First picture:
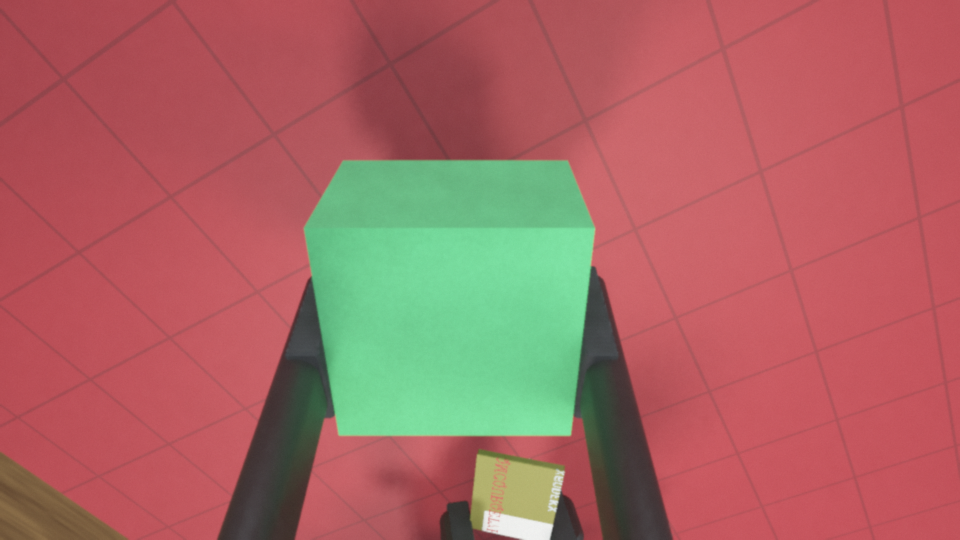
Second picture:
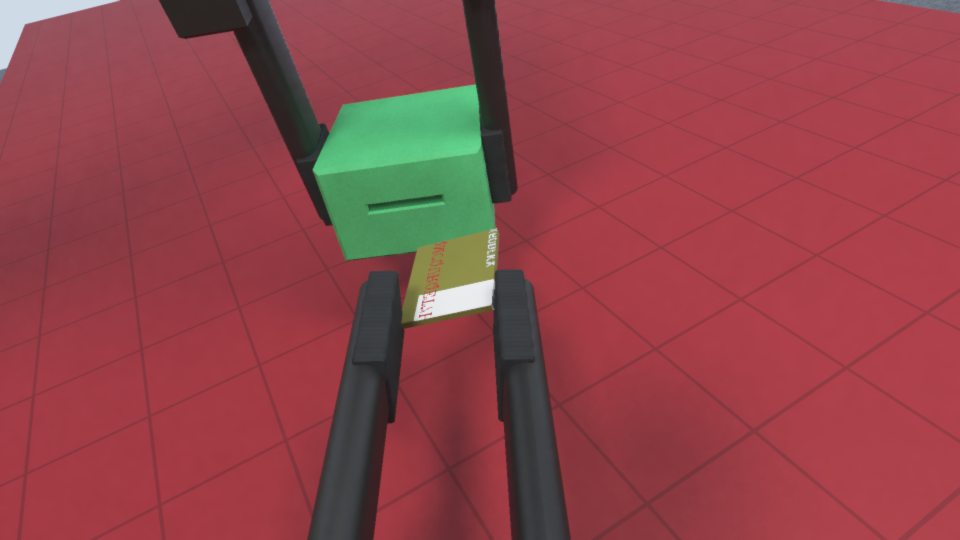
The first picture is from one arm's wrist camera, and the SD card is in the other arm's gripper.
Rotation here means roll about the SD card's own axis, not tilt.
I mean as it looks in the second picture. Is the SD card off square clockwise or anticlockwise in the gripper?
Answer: Anticlockwise
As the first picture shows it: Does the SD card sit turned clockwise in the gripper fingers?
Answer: Yes
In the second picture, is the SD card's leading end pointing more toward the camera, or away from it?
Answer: Away
